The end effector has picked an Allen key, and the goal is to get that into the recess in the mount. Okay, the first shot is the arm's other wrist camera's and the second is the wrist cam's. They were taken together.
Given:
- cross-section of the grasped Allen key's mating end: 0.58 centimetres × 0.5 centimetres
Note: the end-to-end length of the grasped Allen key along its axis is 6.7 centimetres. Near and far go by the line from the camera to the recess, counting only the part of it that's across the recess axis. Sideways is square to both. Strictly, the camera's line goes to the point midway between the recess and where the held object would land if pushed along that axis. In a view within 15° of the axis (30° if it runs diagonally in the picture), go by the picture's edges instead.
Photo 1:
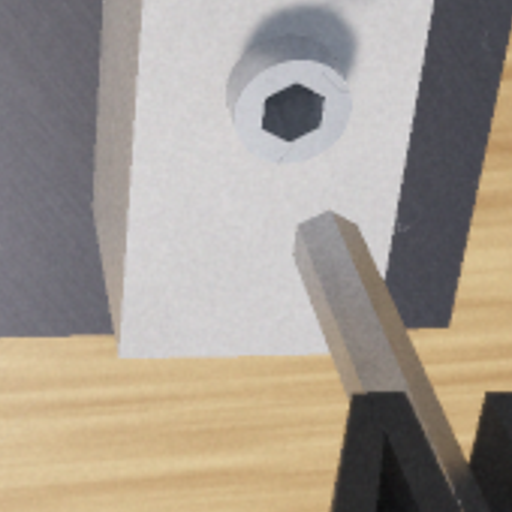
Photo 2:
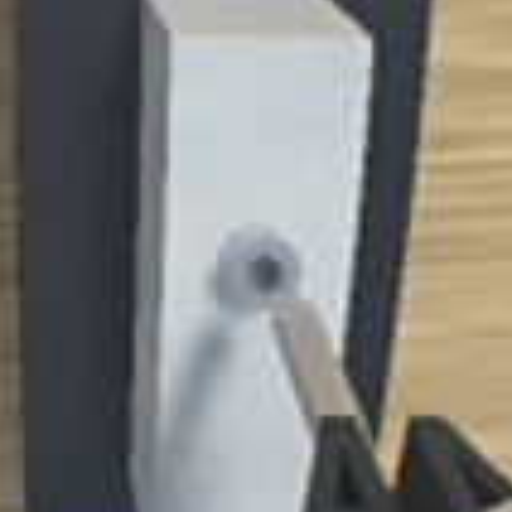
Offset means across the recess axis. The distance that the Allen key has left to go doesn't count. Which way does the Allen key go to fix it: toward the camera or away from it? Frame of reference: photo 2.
Away from the camera, 2 mm.

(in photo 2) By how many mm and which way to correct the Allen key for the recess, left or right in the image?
1 mm left

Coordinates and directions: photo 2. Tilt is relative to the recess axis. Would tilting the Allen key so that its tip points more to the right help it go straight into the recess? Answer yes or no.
no

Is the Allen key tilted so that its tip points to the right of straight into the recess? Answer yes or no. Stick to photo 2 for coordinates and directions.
yes

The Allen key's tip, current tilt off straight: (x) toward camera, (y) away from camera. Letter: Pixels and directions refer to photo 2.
x
